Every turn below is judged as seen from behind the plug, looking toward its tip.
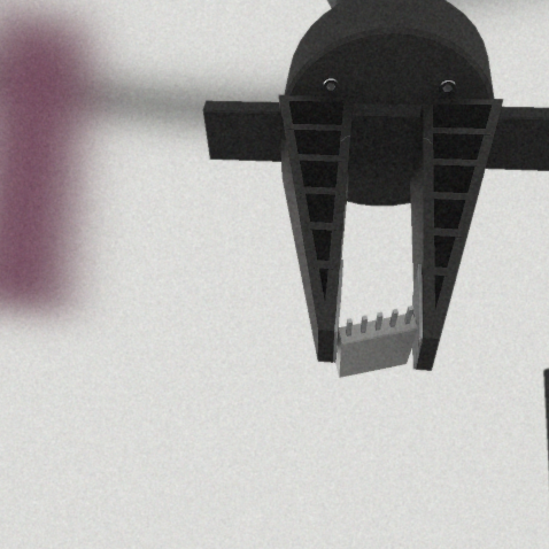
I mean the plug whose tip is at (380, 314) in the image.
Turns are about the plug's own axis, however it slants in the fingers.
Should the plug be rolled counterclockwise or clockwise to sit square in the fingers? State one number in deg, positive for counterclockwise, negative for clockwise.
17

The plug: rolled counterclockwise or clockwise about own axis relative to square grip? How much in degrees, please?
Clockwise, 17 deg

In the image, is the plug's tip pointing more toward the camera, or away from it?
Toward
